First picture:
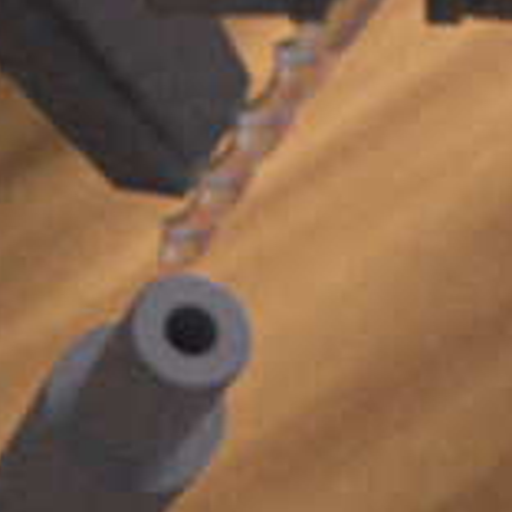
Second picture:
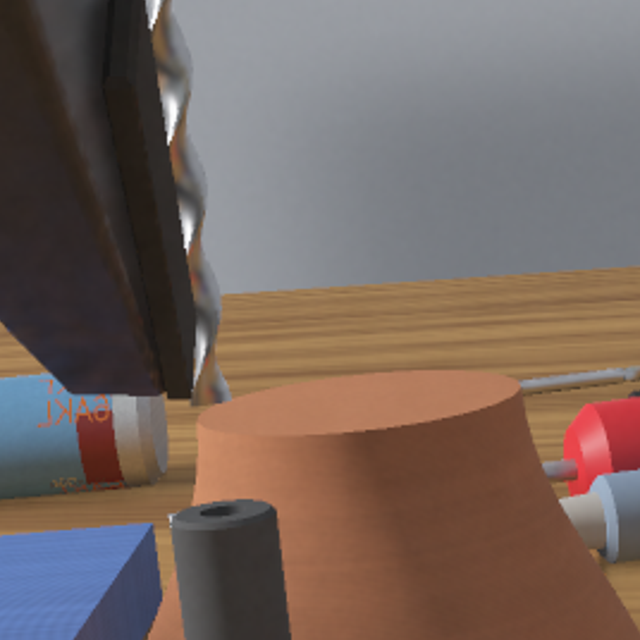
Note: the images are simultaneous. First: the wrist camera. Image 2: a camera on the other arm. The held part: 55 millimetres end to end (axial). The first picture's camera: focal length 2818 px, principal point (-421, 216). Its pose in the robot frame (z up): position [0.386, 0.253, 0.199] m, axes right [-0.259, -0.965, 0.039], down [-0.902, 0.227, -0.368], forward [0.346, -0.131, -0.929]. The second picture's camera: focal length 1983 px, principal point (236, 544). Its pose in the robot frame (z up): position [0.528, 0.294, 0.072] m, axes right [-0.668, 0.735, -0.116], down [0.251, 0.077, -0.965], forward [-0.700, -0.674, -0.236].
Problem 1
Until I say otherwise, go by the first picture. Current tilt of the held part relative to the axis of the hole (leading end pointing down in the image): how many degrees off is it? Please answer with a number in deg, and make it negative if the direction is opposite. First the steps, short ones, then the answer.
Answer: Leading end at (170, 252)
30 mm back along its center line: (323, 28)
If it were straight, that would be at (317, 28)
The difference has a component of 0.4 px down in the image
At about 19.15 px/mm, that's 0.4 / 19.15 = 0.0 mm
Its tail end leans asin(0.0 / 30) = 0° that way
=> 0

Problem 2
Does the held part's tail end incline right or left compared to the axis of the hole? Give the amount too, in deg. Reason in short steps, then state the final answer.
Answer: Leading end at (170, 252)
30 mm back along its center line: (323, 28)
If it were straight, that would be at (317, 28)
The difference has a component of 5.2 px right
At about 20.82 px/mm, that's 5.2 / 20.82 = 0.2 mm
Its tail end leans asin(0.2 / 30) = 0° that way
=> 0 deg

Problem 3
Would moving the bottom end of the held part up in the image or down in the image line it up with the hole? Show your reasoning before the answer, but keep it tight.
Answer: Leading end at (170, 252), hole at (191, 330)
Gap along the axis ≈ 8.4 mm
Pushed straight in, it lands at (137, 302)
Its miss has a component of 27.3 px up in the image
Scale that way ≈ 15.73 px/mm
Offset = 27.3 / 15.73 = 1.7 mm
=> down
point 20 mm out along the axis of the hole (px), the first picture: (281, 207)
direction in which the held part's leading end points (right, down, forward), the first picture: [-0.05, 0.37, 0.93]
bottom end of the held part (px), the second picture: (211, 403)
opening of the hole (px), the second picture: (222, 511)
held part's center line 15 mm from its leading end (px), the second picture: (183, 183)
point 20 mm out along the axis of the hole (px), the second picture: (188, 230)
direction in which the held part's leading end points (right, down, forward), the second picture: [0.12, 0.97, 0.23]
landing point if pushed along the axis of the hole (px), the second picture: (225, 522)

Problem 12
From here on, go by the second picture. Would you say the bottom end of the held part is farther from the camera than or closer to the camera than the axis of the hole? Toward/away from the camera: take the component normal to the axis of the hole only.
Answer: closer

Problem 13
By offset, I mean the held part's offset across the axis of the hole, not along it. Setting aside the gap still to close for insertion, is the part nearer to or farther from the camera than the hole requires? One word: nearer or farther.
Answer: nearer
